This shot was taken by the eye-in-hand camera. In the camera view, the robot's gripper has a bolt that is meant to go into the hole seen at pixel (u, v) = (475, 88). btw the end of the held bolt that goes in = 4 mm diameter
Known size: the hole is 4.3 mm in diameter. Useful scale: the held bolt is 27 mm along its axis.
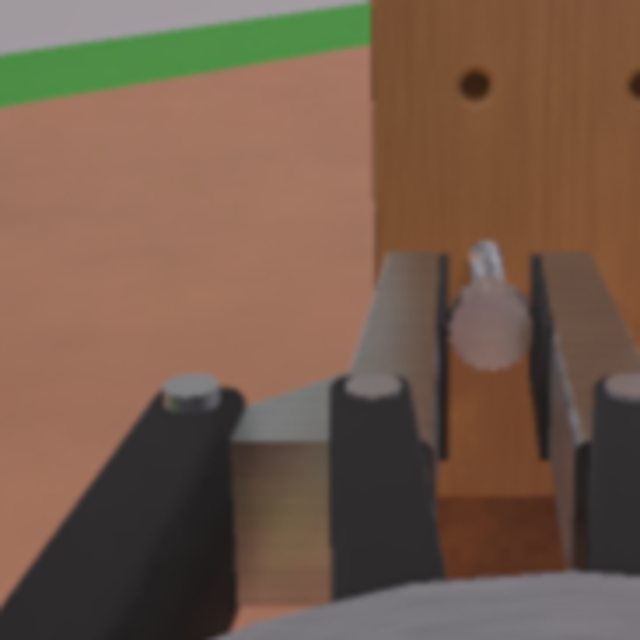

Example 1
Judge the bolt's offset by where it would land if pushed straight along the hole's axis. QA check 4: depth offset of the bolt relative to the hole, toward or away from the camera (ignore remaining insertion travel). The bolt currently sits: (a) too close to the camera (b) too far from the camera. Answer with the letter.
b

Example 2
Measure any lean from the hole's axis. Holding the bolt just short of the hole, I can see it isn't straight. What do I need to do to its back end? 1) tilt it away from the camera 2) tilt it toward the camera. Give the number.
1

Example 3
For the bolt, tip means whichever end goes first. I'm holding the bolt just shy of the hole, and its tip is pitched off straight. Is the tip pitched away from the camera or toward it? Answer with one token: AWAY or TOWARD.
AWAY

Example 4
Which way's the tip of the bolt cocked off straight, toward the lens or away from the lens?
Away
